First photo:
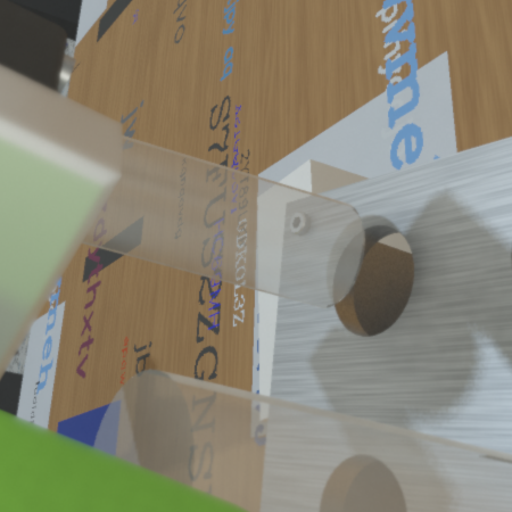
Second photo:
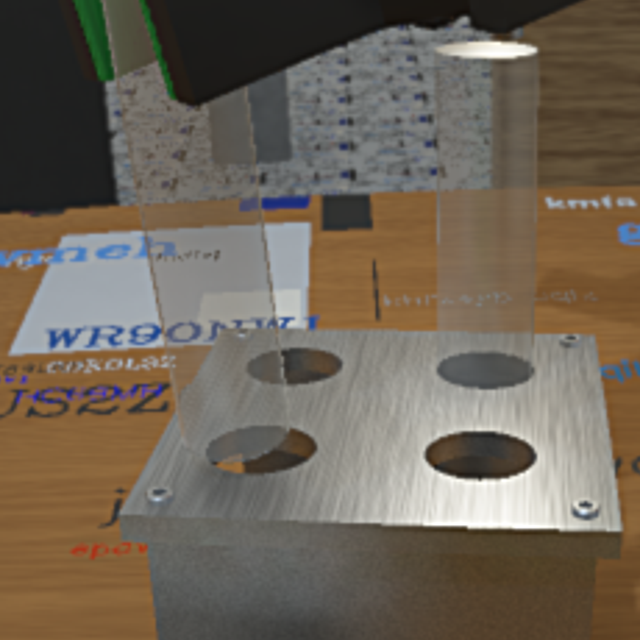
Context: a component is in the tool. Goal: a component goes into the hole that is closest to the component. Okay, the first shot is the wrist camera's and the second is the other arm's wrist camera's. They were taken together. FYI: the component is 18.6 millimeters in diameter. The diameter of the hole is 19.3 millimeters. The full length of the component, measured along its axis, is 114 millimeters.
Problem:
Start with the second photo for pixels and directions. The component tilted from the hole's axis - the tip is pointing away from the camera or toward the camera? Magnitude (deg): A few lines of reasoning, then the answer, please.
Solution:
If it were straight, the component would be seen about 65° from end-on
It's seen about 55° from end-on
Its tail end leans 65 - 55 = 10° toward the camera, so its tip points away from the camera
So: away, 10°

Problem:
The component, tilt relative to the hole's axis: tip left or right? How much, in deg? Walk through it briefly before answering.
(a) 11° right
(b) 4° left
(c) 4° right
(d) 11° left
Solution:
Tip at (236, 432)
50 mm back along its center line: (193, 164)
If it were straight, that would be at (217, 143)
The difference has a component of 23.5 px left
At about 6.54 px/mm, that's 23.5 / 6.54 = 3.6 mm
Its tail end leans asin(3.6 / 50) = 4° that way, so its tip points right
So: c

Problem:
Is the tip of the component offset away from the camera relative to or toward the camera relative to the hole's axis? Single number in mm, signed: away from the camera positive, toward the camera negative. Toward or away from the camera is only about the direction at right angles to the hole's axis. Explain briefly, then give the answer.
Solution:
The second photo: tip at (236, 432), hole at (261, 448)
The first photo: tip at (338, 256), hole at (371, 279)
Let g be the gap along the axis, d the offset away from the second photo's camera, and s the offset to the right in the second photo
s ≈ -4.1 mm
In the second photo it looks 3.0 mm out along the axis: 0.9 g + 0.43 d = 3.0
In the first photo it looks 6.4 mm out along the axis: 0.75 g - 0.57 d - 0.35 s = 6.4
Solving: g = 4.6 mm, d = -2.7 mm
So: -2.7

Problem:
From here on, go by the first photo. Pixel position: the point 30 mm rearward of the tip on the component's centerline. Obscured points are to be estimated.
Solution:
(179, 211)

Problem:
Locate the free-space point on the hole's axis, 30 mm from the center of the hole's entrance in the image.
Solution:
(229, 233)

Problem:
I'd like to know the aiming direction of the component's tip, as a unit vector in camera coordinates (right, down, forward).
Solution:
[0.93, 0.29, 0.22]

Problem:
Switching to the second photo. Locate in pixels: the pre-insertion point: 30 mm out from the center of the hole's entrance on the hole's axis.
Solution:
(251, 284)

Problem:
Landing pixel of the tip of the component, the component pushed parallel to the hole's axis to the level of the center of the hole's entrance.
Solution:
(238, 457)

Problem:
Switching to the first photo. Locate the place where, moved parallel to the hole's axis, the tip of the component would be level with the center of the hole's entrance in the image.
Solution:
(358, 263)
